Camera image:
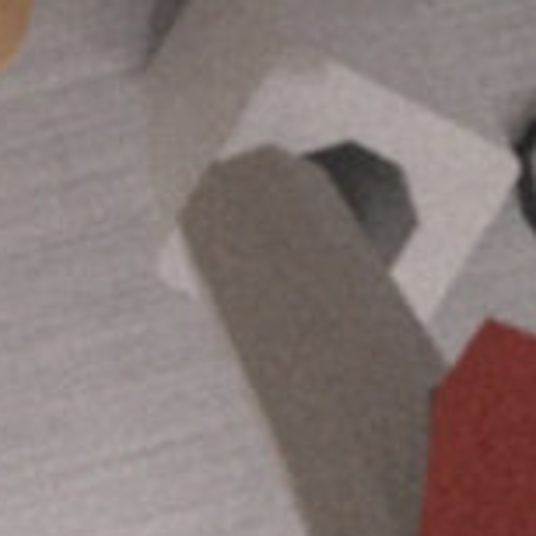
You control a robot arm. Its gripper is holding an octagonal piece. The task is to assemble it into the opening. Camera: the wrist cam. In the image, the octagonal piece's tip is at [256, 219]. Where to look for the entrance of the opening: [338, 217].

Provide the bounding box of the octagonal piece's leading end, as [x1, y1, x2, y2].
[178, 146, 332, 291]

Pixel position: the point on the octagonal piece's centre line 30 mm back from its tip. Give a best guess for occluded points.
[388, 467]

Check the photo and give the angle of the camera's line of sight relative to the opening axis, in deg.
29 degrees

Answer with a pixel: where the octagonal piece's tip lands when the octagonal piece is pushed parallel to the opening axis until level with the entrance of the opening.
[247, 177]

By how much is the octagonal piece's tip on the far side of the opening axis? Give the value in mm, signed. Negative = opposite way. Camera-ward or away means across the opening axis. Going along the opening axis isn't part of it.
-5.8

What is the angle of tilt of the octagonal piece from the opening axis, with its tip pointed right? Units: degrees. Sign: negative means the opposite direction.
-9

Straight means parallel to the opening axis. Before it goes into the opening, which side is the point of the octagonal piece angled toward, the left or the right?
It's angled toward the left.

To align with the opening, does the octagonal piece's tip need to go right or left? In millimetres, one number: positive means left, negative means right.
-6.6

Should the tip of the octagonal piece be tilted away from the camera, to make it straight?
Yes

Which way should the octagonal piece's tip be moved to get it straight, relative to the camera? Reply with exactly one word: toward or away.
away

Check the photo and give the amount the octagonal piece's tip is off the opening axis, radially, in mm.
8.8 mm
